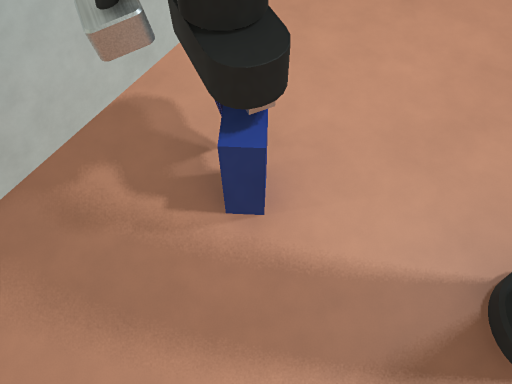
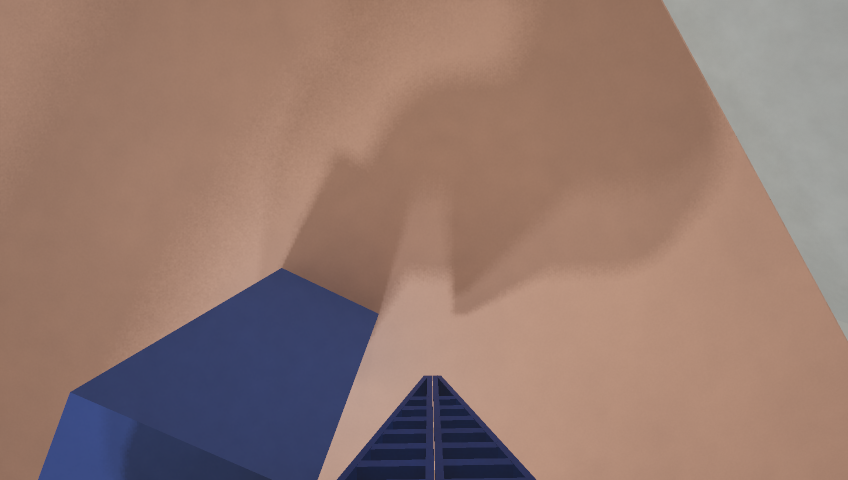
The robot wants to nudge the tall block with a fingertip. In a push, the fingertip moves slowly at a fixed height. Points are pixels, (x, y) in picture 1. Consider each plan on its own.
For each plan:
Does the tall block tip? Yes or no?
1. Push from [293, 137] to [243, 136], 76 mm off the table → Yes
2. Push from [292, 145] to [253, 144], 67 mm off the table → Yes
